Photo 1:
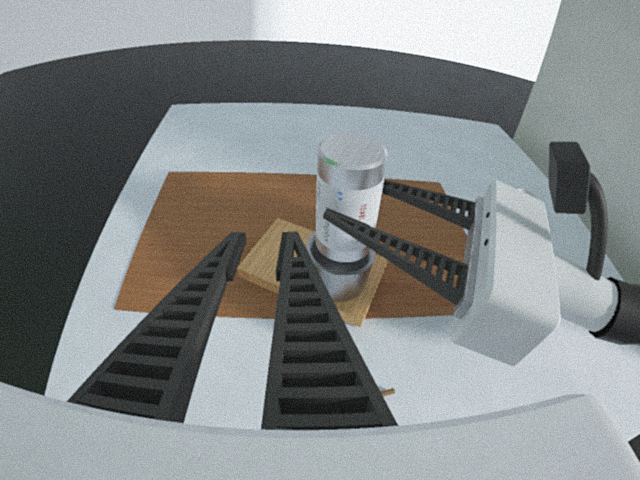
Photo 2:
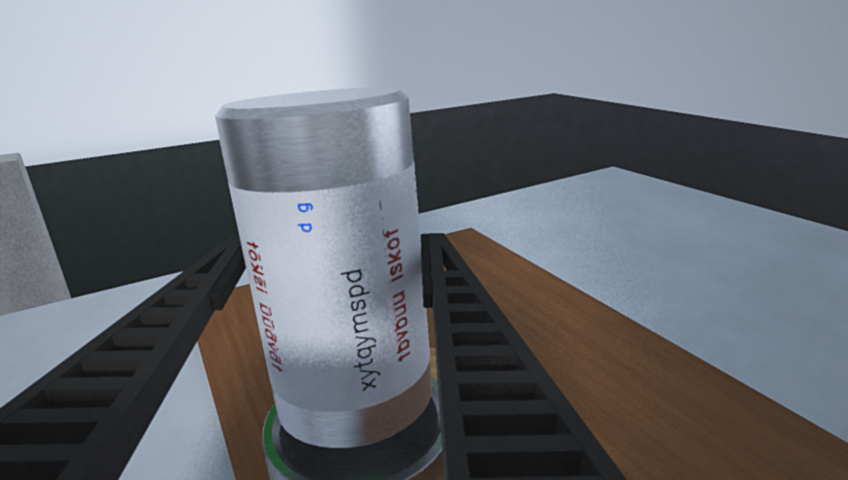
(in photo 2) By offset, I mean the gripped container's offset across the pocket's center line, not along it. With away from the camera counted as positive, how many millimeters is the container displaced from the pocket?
-1.2 mm

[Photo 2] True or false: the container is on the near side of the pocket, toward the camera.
True

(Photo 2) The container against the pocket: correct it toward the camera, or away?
away

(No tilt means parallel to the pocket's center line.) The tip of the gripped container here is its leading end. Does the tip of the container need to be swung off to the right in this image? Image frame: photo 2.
No.

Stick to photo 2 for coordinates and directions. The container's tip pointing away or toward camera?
toward

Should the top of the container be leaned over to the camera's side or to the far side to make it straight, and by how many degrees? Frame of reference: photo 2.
To the camera's side, 4 degrees.

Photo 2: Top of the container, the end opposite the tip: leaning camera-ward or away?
Away
